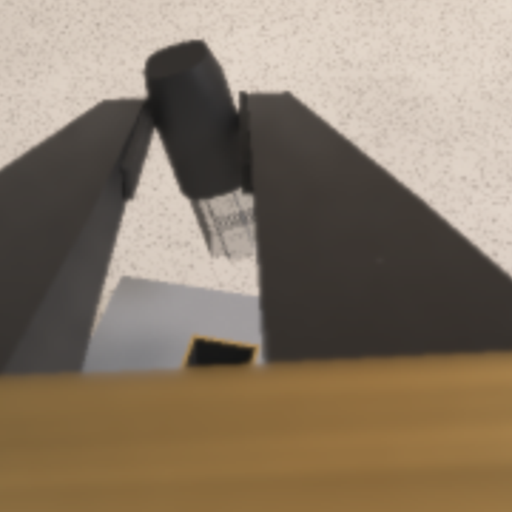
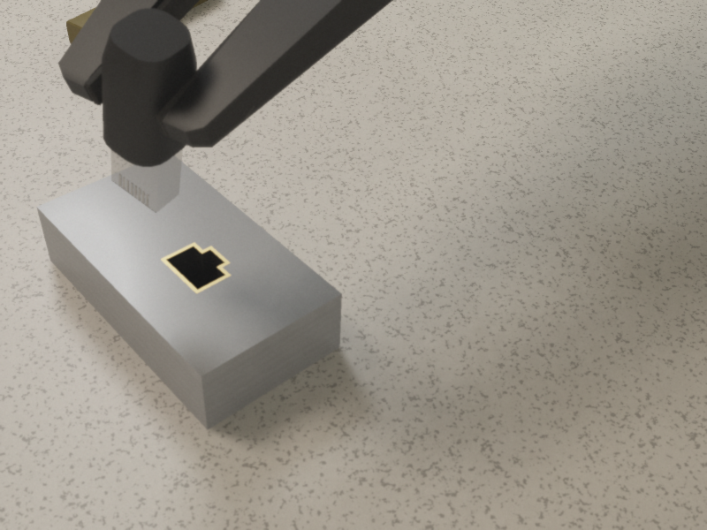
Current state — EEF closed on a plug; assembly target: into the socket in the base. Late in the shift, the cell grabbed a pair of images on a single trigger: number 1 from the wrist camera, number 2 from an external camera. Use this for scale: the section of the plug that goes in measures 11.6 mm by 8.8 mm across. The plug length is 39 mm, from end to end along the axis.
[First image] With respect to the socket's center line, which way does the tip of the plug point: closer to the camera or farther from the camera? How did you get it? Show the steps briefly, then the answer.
If it were straight, the plug would be seen about 48° from end-on
It's seen about 54° from end-on
Its tail end leans 54 - 48 = 6° farther from the camera, so its tip points closer to the camera
So: closer
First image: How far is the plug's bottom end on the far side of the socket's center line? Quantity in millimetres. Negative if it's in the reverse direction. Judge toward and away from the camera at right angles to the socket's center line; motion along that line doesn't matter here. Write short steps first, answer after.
The first image: tip at x=241, y=240, socket at x=220, y=357
The second image: tip at x=145, y=188, socket at x=195, y=267
Let g be the gap along the axis, d the offset away from the first image's camera, and s the offset to the right in the first image
s ≈ 5.3 mm
In the first image it looks 19.7 mm out along the axis: 0.66 g + 0.75 d - 0.02 s = 19.7
In the second image it looks 16.6 mm out along the axis: 0.74 g - 0.49 d + 0.46 s = 16.6
Solving: g = 23.1 mm, d = 6.0 mm
So: 6.0
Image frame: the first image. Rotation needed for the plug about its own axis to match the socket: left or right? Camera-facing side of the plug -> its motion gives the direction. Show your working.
Across its tip, its midline runs from x=212, y=247 to x=271, y=232
Matched to the socket, that would run from x=213, y=242 to x=271, y=237
So it's rolled about 15° right
So: left
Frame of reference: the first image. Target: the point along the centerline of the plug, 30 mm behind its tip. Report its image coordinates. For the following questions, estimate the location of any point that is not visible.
x=192, y=104
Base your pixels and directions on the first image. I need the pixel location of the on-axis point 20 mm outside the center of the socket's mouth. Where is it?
x=215, y=278
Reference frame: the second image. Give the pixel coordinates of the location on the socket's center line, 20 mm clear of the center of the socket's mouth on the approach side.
x=187, y=194
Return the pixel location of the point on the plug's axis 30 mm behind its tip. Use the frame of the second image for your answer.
x=149, y=76
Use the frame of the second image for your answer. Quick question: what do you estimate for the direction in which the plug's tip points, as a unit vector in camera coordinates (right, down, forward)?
[-0.21, 0.57, 0.80]
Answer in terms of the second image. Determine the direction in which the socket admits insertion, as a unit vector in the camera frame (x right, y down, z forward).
[-0.04, 0.74, 0.68]
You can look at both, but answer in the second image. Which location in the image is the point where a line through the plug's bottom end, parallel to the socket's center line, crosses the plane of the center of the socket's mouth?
x=158, y=273
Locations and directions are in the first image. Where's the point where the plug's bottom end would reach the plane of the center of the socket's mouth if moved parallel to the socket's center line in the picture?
x=245, y=330
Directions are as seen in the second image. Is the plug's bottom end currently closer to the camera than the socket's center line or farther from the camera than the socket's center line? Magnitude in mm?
closer, 0.6 mm
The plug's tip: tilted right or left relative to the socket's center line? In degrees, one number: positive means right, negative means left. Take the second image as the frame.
-7
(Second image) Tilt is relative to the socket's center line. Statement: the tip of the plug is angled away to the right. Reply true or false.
false
